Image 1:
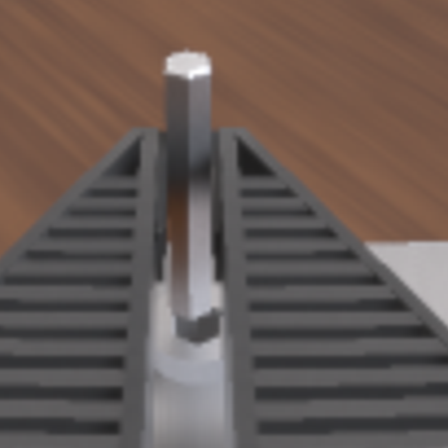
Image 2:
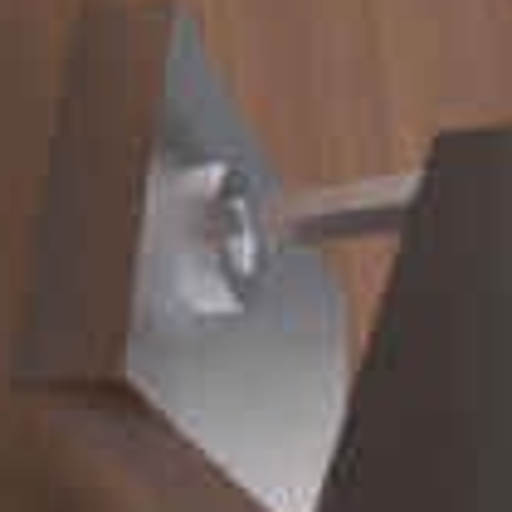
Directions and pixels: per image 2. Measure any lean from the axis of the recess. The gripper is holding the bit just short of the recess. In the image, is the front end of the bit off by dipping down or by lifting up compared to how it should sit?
down
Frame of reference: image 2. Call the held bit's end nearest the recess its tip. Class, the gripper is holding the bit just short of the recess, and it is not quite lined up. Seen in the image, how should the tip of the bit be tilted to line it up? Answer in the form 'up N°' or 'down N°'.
up 4°
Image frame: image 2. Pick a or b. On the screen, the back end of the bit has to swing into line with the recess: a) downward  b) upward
a
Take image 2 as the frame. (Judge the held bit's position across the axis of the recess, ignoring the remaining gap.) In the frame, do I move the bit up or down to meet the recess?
down
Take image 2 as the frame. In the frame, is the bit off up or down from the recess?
up
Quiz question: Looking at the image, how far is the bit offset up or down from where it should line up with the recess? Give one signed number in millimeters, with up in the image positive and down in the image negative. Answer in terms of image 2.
+1.0 mm
